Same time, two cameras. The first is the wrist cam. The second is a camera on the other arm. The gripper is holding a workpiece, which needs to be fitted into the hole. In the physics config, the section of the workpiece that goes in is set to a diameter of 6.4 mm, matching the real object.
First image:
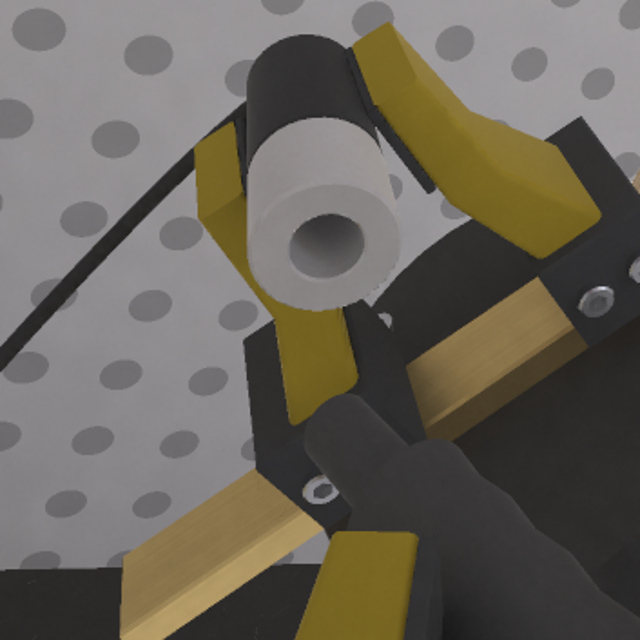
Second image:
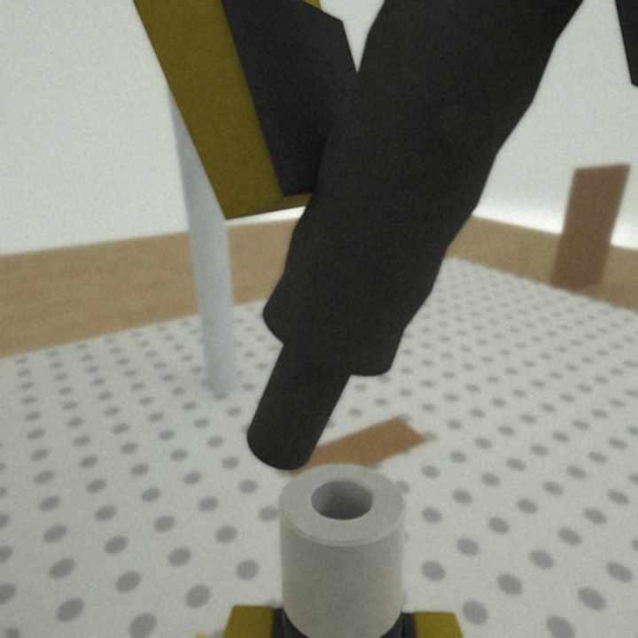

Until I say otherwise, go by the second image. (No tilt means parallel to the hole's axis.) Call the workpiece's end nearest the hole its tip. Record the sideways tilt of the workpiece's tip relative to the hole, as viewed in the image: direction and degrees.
Left, 22°
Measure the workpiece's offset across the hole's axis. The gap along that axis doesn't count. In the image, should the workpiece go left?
No
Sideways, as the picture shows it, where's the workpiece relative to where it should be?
Too far left
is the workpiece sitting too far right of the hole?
no
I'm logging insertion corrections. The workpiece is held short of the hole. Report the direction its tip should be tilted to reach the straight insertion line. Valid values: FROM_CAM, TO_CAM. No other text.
TO_CAM
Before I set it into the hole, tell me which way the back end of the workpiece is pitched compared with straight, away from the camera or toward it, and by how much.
Toward the camera by 10°
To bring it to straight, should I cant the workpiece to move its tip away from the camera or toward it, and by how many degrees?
Tip toward the camera, 10°
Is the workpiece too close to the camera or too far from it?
Too close
